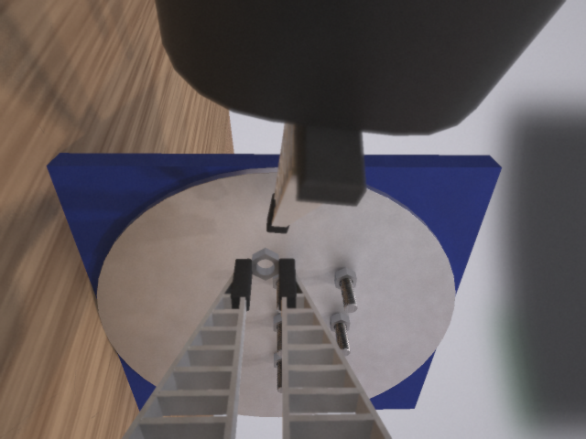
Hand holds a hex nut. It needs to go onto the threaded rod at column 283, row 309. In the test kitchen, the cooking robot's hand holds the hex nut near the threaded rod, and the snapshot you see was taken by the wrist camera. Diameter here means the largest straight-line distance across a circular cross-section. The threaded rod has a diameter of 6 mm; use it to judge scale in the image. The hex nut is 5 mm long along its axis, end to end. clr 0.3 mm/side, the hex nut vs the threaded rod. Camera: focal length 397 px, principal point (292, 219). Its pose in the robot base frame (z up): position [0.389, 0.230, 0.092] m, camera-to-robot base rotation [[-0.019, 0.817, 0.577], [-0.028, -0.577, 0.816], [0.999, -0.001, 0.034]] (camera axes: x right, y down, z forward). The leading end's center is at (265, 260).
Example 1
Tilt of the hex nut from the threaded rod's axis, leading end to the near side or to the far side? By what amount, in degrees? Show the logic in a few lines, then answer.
If it were straight, the hex nut would be seen about 41° from end-on
It's seen about 29° from end-on
Its back end leans 41 - 29 = 12° to the near side, so its leading end points to the far side
=> Far side, 12 degrees
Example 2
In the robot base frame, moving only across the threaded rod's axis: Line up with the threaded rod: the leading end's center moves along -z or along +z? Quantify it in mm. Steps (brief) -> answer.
Move right ≈ 7.3 mm, along [0.02, 0.00, 1.00]
Move to the far side ≈ 33.9 mm, along [1.00, 0.00, -0.02]
z: 7.3 × 1.0 + 33.9 × -0.02 = 6.6 mm
=> +z, 6.6 mm
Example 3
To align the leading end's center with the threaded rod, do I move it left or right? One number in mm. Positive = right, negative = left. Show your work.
Leading end at (265, 260), threaded rod at (283, 309)
Gap along the axis ≈ 6.8 mm
Pushed straight on, it lands at (266, 248)
Its miss has a component of 17.8 px left
Scale that way ≈ 2.44 px/mm
Offset = 17.8 / 2.44 = 7.3 mm
=> 7.3
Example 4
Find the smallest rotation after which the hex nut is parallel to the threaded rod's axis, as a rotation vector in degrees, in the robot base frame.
[1, 0, 12]
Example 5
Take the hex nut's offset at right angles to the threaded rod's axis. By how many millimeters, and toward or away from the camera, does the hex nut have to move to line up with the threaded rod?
33.9 mm away from the camera.
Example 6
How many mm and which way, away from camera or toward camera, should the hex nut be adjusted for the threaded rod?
33.9 mm away from the camera.
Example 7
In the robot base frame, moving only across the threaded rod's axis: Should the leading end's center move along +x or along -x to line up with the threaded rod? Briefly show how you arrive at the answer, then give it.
Move right ≈ 7.3 mm, along [0.02, 0.00, 1.00]
Move to the far side ≈ 33.9 mm, along [1.00, 0.00, -0.02]
x: 7.3 × 0.02 + 33.9 × 1.0 = 34.0 mm
=> +x
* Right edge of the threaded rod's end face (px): (289, 309)
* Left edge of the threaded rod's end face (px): (276, 309)
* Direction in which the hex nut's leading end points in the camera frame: [-0.04, -0.40, 0.92]
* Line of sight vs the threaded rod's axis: 48 degrees
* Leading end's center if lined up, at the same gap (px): (283, 321)
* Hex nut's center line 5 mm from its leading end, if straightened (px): (265, 269)
